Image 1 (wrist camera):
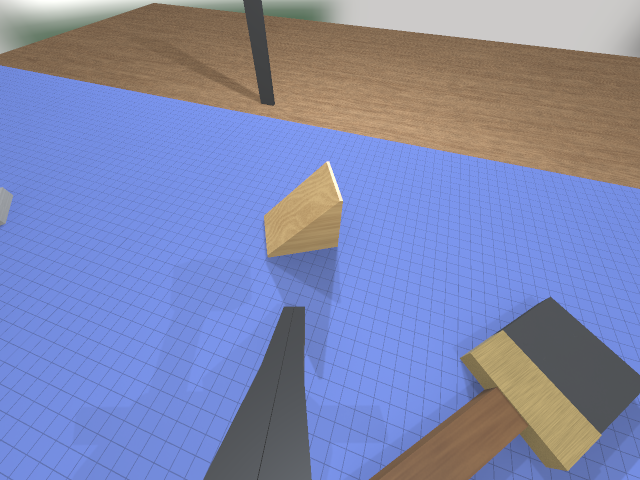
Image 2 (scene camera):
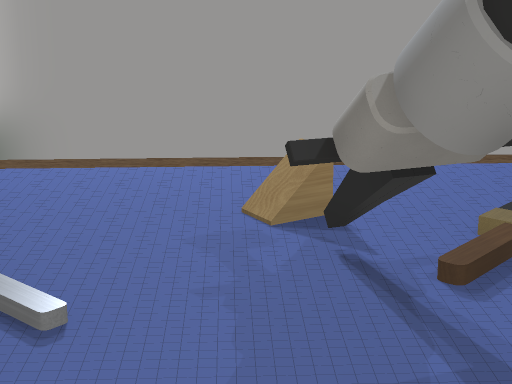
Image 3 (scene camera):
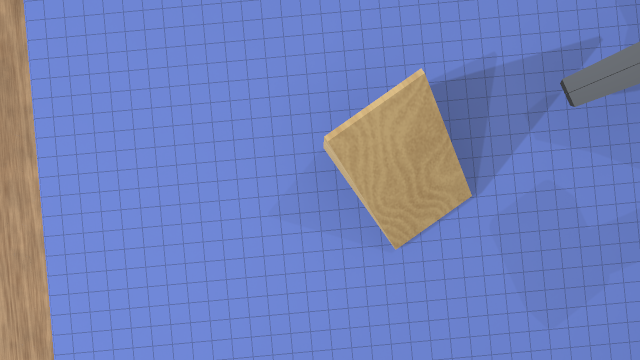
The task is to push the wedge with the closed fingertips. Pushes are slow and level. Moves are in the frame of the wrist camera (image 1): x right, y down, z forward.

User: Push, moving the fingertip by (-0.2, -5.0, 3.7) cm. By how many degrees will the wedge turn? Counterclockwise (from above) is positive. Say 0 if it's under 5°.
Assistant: -14

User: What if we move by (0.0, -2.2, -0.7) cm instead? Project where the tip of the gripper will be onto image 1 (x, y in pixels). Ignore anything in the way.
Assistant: (293, 277)

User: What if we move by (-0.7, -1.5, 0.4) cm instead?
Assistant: (284, 286)

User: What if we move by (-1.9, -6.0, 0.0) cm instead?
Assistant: (261, 210)

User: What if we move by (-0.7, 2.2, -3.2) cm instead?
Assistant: (272, 383)

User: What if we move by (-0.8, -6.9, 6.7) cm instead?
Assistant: (293, 208)

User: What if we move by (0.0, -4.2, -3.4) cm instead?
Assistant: (287, 241)
